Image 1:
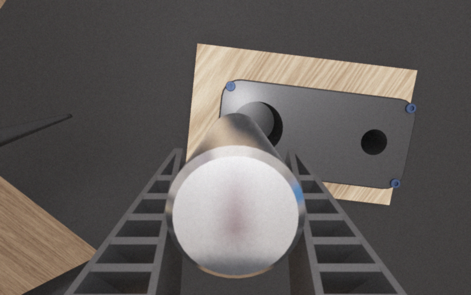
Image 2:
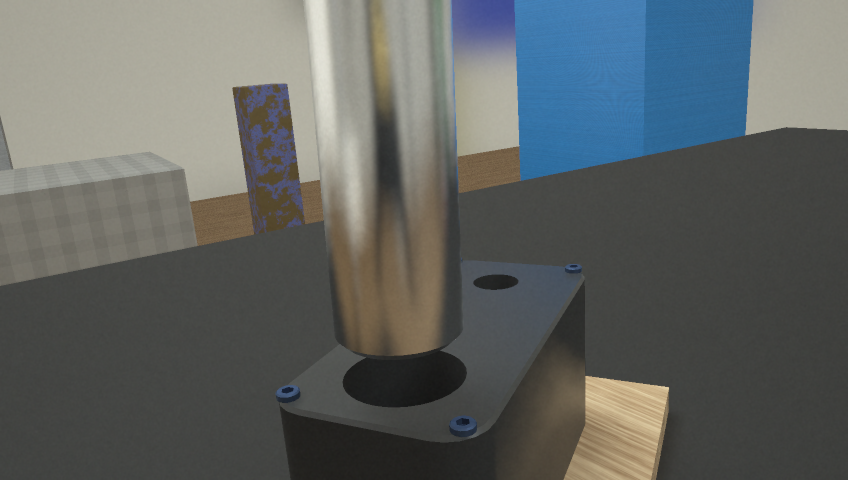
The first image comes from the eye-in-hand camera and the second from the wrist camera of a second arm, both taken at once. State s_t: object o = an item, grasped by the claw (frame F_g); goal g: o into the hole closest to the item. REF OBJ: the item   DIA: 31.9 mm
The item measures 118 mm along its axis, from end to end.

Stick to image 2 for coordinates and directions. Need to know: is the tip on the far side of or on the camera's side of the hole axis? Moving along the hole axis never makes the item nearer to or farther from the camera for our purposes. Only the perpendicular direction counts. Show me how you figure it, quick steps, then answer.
Tip at (399, 335), hole at (404, 374)
Gap along the axis ≈ 18.5 mm
Pushed straight in, it lands at (405, 401)
Its miss has a component of 26.7 px towards the camera
Scale that way ≈ 1.82 px/mm
Offset = 26.7 / 1.82 = 14.7 mm
=> camera's side
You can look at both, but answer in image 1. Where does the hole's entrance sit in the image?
(256, 128)
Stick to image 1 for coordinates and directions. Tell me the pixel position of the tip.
(235, 139)
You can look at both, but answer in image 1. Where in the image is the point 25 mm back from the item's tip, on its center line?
(235, 146)
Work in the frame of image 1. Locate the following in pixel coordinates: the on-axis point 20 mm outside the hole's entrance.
(258, 131)
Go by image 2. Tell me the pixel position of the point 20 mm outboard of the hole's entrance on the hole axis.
(398, 307)
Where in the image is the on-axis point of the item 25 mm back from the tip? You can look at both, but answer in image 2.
(393, 238)
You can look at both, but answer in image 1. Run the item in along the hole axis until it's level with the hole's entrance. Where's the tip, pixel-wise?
(235, 135)
